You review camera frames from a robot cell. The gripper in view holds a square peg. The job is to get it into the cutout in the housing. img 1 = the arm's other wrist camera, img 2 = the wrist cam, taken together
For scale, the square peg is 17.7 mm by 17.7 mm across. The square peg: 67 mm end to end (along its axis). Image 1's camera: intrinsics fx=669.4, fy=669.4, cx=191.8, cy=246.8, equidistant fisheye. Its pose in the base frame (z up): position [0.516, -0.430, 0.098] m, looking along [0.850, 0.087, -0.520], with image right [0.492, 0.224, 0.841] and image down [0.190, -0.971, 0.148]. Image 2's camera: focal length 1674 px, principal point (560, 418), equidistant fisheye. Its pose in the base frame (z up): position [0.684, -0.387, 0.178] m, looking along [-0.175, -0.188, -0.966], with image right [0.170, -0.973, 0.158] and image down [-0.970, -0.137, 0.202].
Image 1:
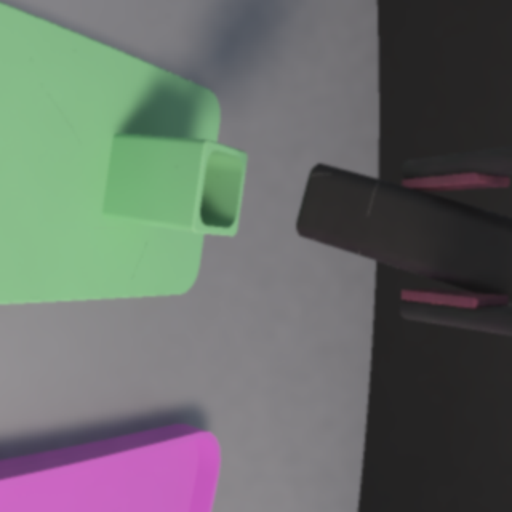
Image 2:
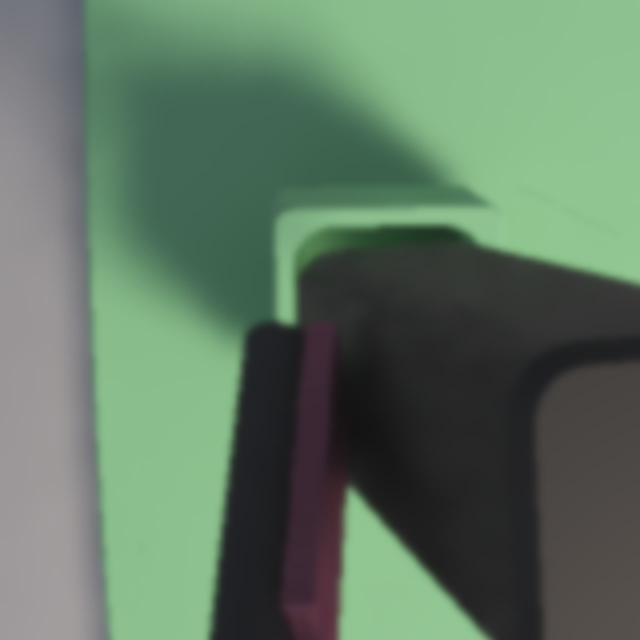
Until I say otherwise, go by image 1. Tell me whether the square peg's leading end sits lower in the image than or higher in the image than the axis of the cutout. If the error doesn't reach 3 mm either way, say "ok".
ok

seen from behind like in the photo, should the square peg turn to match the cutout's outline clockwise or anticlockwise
clockwise

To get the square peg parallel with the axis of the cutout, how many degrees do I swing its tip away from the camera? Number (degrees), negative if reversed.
+1.8

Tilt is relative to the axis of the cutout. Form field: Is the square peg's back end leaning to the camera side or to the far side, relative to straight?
The back end leans 1.8° to the far side.

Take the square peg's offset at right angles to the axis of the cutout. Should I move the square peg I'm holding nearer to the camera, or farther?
I should move it nearer.

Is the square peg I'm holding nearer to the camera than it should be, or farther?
It's farther than it should be.

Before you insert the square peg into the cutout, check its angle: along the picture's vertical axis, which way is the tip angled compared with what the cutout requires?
Up

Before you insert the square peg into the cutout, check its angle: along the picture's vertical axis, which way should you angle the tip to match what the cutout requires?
Down
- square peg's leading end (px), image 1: (314, 199)
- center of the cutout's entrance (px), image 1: (222, 190)
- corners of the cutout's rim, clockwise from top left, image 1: (208, 147), (244, 158), (234, 228), (197, 225)
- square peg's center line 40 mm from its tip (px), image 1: (474, 248)
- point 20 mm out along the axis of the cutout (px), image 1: (294, 199)
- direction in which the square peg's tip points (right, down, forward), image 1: [-0.83, -0.29, 0.47]
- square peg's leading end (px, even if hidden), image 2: (400, 349)
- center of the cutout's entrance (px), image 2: (389, 320)
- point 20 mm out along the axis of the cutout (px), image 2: (402, 353)
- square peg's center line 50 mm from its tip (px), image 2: (586, 456)
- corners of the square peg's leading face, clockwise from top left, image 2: (304, 263), (485, 251), (493, 431), (315, 448)
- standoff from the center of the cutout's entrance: 24.7 mm
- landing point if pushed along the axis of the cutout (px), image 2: (384, 308)
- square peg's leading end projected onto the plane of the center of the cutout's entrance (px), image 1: (224, 188)
